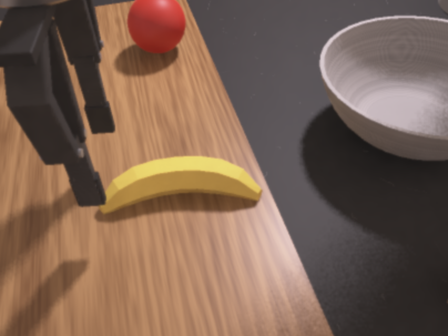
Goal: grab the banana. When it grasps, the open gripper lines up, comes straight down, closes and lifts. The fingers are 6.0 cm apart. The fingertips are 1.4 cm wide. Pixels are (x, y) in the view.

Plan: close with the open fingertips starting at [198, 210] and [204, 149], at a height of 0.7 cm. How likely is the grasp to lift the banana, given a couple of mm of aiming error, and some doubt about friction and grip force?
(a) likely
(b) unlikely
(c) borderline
a
